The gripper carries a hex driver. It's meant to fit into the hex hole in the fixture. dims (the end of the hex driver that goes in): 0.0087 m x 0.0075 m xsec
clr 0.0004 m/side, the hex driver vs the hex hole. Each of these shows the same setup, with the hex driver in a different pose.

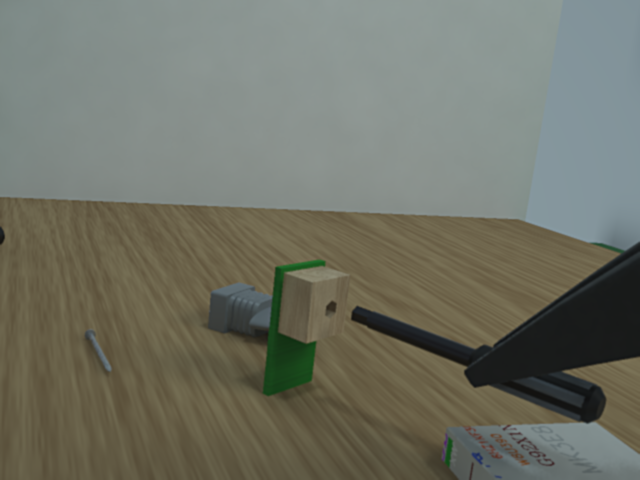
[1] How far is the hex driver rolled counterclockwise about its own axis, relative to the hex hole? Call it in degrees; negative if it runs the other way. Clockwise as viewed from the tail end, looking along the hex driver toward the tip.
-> +4.3
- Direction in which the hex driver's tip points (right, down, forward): [-0.76, -0.24, 0.61]

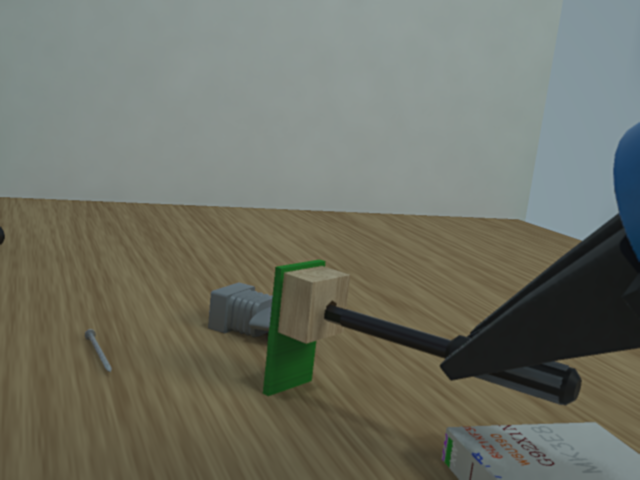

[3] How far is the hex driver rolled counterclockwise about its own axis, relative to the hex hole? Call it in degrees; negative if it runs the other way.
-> -0.9
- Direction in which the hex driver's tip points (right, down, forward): [-0.82, -0.20, 0.54]

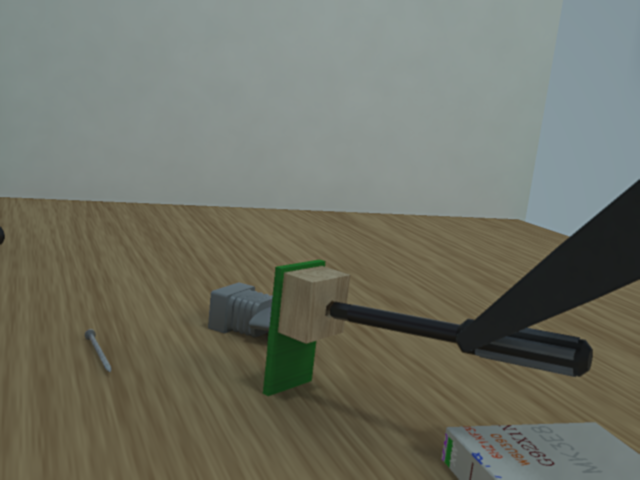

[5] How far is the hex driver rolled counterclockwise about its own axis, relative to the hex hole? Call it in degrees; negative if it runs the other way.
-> 0.0
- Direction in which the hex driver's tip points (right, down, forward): [-0.85, -0.12, 0.51]

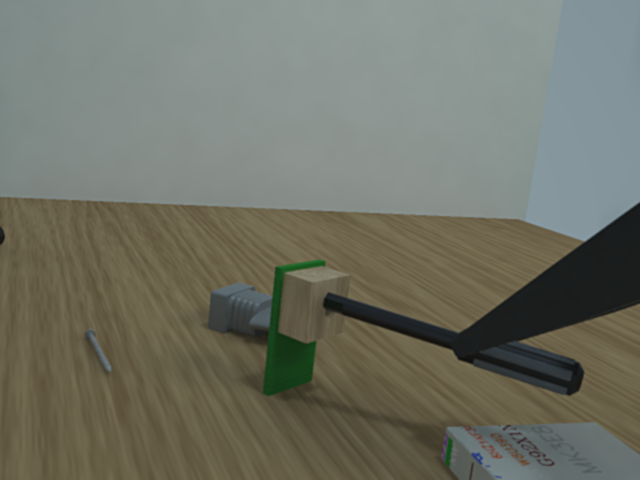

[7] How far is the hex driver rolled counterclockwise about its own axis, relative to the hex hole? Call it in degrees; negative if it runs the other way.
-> -3.0
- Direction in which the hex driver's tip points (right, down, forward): [-0.92, -0.27, 0.29]

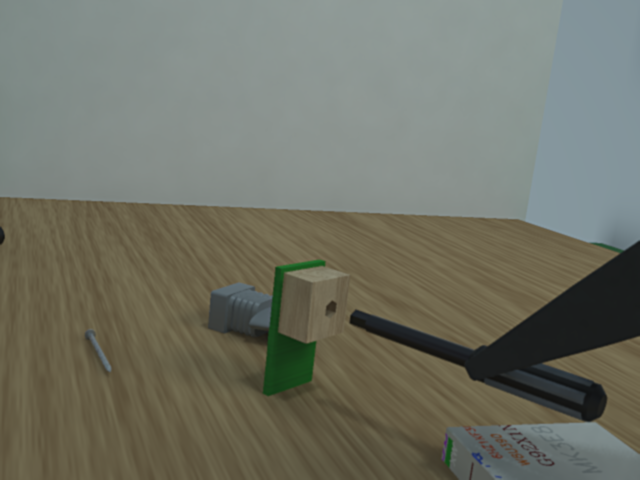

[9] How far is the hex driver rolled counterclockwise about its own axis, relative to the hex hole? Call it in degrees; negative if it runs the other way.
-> 0.0
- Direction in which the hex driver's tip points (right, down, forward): [-0.76, -0.22, 0.62]

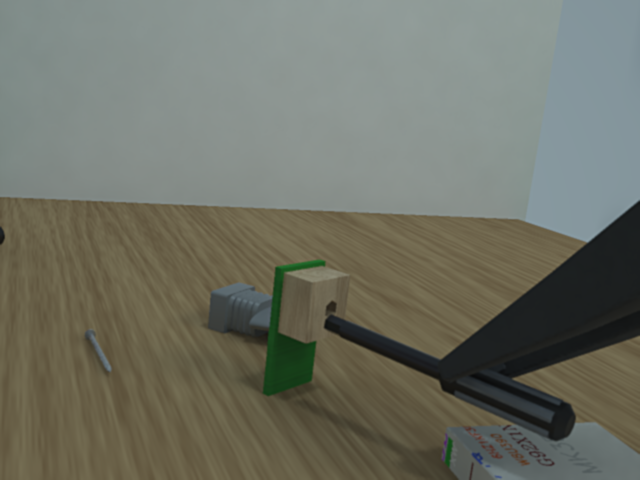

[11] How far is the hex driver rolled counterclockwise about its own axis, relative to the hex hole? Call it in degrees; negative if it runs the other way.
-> -2.7
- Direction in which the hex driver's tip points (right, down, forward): [-0.75, -0.26, 0.61]
